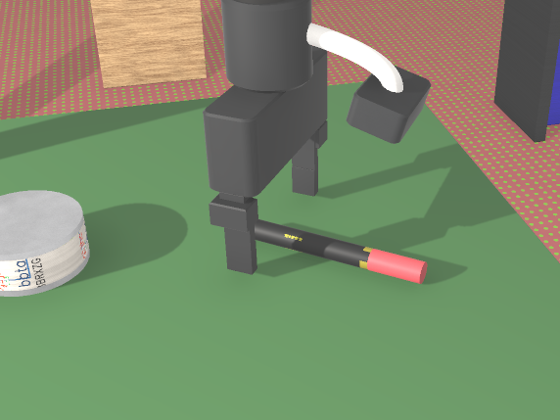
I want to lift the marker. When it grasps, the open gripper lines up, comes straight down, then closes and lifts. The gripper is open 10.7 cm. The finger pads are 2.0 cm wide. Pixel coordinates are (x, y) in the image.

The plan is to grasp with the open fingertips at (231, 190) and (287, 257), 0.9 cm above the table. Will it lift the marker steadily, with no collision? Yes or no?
No
